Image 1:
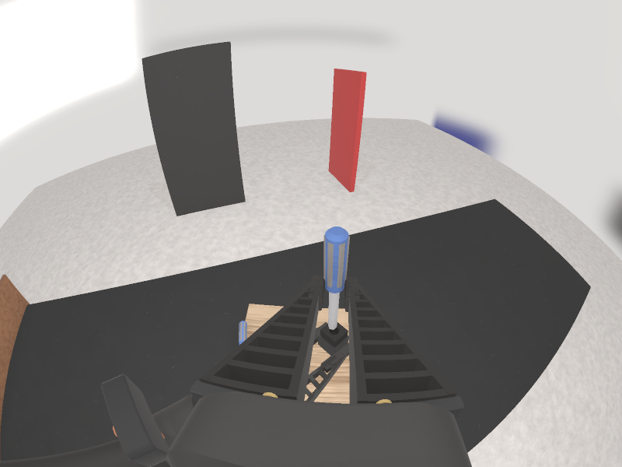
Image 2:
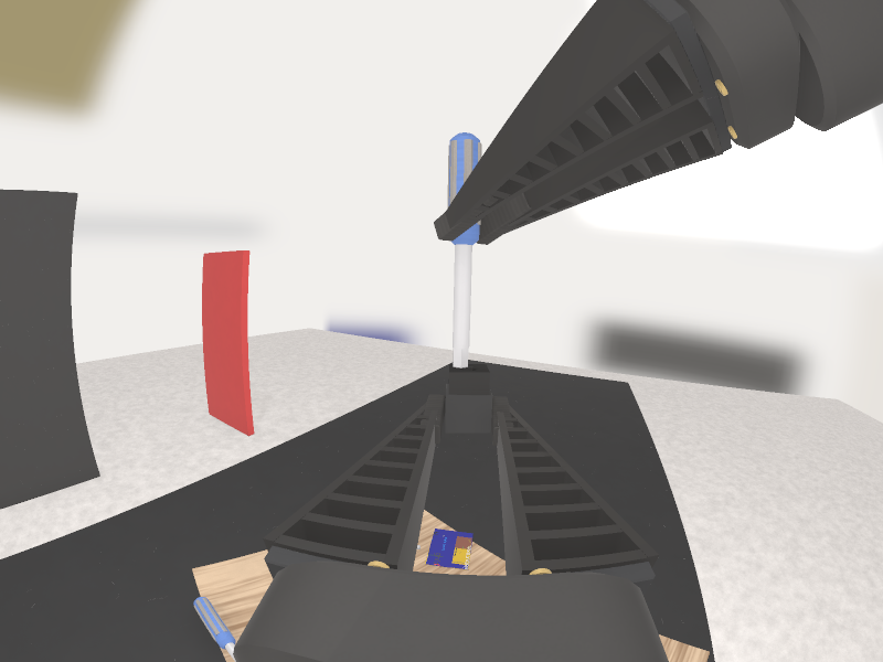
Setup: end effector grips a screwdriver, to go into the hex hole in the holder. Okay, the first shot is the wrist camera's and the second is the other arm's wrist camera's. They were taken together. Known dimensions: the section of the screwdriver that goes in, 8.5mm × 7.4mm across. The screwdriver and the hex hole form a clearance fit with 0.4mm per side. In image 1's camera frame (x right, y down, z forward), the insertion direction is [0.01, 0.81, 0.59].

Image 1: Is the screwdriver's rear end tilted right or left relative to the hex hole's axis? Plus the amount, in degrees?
left, 1°

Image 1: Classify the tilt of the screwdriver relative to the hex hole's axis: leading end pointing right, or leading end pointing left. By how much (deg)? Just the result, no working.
right, 1°

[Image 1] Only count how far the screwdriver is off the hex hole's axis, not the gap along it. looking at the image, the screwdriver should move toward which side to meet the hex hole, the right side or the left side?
the right side

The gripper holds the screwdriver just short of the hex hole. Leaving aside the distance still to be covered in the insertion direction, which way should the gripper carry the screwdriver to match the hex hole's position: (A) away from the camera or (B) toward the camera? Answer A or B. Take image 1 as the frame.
B

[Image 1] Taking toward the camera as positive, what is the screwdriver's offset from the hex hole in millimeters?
-3.8 mm

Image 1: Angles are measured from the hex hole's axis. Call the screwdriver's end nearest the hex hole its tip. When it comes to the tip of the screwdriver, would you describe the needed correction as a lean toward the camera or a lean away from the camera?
Toward

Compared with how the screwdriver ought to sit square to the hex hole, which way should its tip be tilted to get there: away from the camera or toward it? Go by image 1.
Toward it
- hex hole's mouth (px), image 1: [334, 330]
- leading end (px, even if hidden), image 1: [332, 326]
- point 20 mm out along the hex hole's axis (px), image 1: [335, 318]
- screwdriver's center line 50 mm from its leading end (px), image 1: [334, 296]
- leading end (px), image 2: [460, 366]
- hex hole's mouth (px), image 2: [468, 368]
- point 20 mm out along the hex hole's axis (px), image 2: [469, 328]
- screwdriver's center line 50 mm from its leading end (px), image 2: [463, 267]
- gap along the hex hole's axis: 0.5 mm
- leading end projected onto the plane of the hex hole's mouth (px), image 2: [460, 367]
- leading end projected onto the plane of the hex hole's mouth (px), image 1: [332, 326]
